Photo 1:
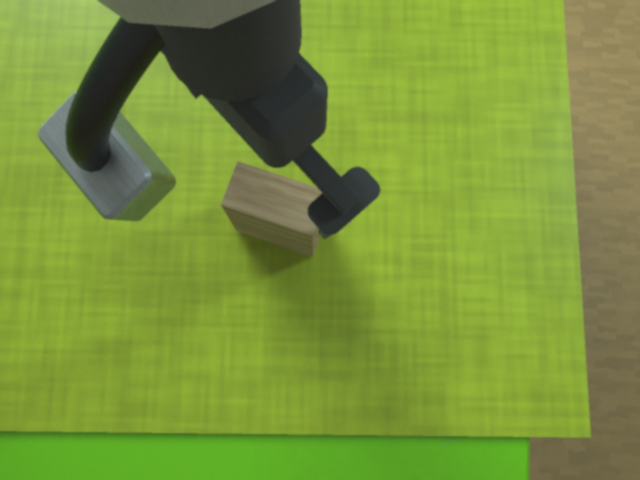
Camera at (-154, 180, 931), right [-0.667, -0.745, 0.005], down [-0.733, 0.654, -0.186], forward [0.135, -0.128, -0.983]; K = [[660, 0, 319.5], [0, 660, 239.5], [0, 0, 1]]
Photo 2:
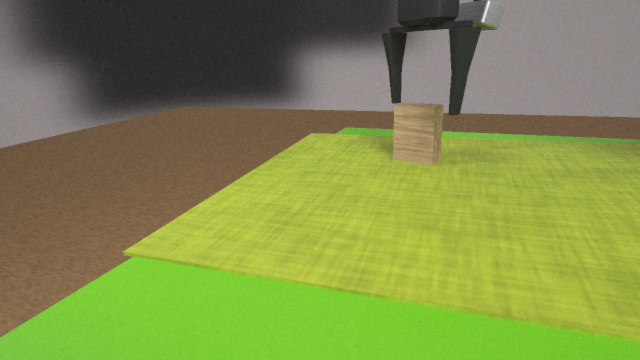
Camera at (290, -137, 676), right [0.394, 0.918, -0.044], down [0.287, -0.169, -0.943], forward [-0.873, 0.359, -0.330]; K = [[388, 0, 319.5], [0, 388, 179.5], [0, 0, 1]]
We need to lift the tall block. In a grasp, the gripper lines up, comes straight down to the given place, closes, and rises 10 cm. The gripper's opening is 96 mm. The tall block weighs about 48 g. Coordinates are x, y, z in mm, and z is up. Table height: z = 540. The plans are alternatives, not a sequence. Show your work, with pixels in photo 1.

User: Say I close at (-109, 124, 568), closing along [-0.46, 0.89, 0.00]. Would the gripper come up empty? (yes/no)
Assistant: Open fingertips: (307, 315) and (366, 158)
Their height above the table: 28 mm
Way in: clear.
Between the pads: nothing. They close 5 mm to the side of it.
Answer: yes

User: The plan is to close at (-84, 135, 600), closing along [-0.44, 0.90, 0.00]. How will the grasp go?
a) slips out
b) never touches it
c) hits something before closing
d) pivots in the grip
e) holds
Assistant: Open fingertips: (253, 288) and (325, 121)
Their height above the table: 60 mm
Way in: clear.
The fingers overlap it by 6 mm from their tips.
Width at the pads: 24 mm
Once gripped, the pads press on it head-on.
Weight: about 48 g
Center of mass: (278, 212), 8 mm horizontally from the middle of where it's gripped
The pads can hold that.
Answer: e

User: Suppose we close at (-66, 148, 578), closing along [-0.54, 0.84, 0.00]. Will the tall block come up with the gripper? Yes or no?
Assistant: Open fingertips: (227, 288) and (277, 124)
Their height above the table: 38 mm
Way in: clear.
The fingers overlap it by 28 mm from their tips.
Width at the pads: 24 mm
Once gripped, the pads press on it head-on.
Weight: about 48 g
Center of mass: (278, 212), 14 mm horizontally from the middle of where it's gripped
The pads can hold that.
Answer: Yes
